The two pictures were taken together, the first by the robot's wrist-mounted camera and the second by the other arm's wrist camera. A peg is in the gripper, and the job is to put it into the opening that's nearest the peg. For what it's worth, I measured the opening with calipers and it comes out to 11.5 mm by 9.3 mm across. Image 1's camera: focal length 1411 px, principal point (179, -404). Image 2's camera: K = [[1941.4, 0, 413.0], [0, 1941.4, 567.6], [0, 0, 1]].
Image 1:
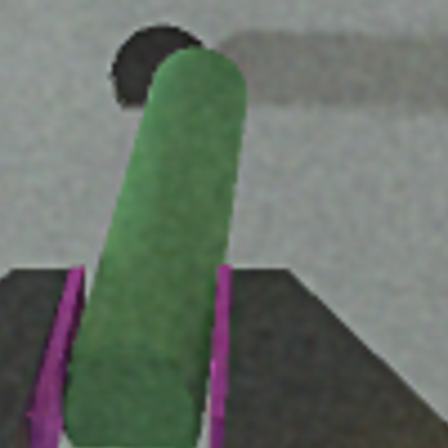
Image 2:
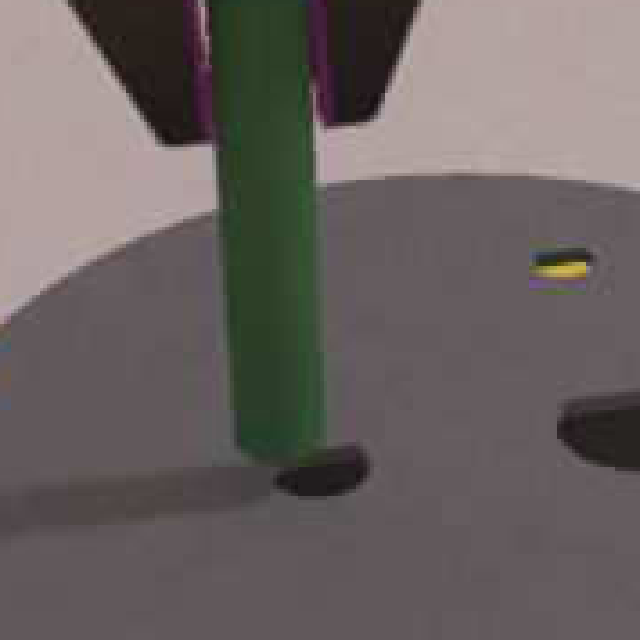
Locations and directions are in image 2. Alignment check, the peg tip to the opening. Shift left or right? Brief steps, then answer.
Tip at (280, 441), opening at (320, 467)
Gap along the axis ≈ 4.3 mm
Pushed straight in, it lands at (283, 473)
Its miss has a component of 37.0 px left
Scale that way ≈ 8.94 px/mm
Offset = 37.0 / 8.94 = 4.1 mm
Final answer: Right
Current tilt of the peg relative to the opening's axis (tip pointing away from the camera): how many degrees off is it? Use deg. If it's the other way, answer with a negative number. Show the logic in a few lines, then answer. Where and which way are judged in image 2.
Tip at (280, 441)
30 mm back along its center line: (266, 189)
If it were straight, that would be at (252, 199)
The difference has a component of 9.3 px away from the camera
At about 4.75 px/mm, that's 9.3 / 4.75 = 2.0 mm
Its back end leans asin(2.0 / 30) = 4° that way, so its tip points toward the camera
Final answer: -4
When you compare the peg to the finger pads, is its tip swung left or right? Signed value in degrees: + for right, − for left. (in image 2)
-3
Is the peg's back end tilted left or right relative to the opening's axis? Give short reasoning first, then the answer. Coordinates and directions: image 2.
Tip at (280, 441)
30 mm back along its center line: (266, 189)
If it were straight, that would be at (252, 199)
The difference has a component of 14.9 px right
At about 9.91 px/mm, that's 14.9 / 9.91 = 1.5 mm
Its back end leans asin(1.5 / 30) = 3° that way, so its tip points left
Final answer: Right
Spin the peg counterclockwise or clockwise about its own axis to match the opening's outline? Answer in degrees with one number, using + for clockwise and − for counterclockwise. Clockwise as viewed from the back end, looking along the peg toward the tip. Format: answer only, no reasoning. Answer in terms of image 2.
0
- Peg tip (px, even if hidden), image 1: (199, 92)
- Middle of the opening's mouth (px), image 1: (163, 77)
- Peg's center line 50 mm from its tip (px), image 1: (132, 404)
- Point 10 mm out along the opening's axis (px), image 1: (156, 113)
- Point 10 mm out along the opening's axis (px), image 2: (313, 393)
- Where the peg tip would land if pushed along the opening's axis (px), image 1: (201, 77)
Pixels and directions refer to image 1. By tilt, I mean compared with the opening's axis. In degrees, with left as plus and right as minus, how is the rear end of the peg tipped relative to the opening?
+2°
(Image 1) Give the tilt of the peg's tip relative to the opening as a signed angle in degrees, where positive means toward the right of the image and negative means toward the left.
+2°
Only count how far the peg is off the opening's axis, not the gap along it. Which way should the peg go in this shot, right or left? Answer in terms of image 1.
It should go left.
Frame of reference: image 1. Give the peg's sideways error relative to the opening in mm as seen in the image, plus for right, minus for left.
+4.1 mm
